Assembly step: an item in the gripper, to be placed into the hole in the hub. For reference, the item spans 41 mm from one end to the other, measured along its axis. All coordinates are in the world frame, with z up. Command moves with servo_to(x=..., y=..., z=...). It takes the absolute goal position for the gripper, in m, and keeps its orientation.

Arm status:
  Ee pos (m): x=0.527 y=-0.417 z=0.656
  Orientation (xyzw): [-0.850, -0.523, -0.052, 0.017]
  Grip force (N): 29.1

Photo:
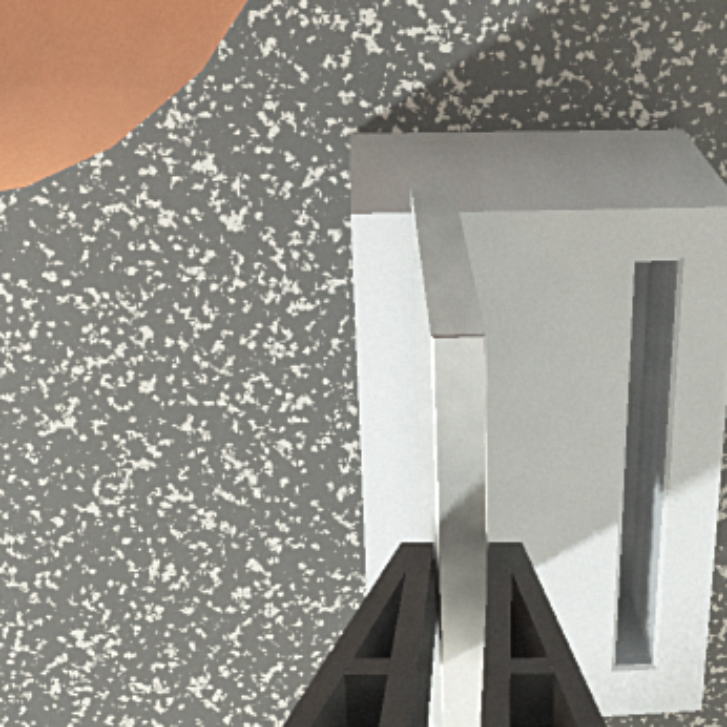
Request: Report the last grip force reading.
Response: 29.1 N
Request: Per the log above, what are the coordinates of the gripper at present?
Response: x=0.527 y=-0.417 z=0.656
